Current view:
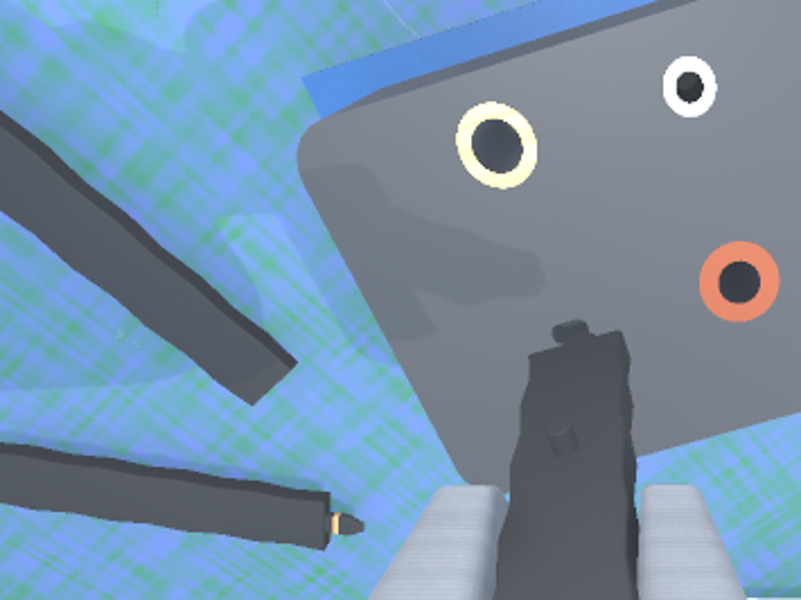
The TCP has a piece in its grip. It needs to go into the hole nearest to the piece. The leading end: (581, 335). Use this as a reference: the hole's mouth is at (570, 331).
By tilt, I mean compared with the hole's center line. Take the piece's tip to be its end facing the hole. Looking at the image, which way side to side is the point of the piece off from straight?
Left
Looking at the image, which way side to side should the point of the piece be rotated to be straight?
Right
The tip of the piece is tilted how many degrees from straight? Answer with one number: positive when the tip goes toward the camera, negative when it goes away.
+1.5°
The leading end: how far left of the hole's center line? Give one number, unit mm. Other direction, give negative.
-1.7
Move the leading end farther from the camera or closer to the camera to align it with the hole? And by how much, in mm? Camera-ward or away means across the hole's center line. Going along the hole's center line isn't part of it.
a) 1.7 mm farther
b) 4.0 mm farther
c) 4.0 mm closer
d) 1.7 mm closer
b
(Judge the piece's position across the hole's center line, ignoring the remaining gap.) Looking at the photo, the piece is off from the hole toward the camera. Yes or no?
Yes
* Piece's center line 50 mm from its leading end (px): (570, 541)
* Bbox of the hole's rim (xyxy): [551, 319, 589, 344]
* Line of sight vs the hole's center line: 21.3°
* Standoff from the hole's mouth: 10.8 mm
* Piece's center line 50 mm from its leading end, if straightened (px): (555, 528)
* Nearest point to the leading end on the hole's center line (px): (565, 358)
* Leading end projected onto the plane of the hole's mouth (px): (584, 309)
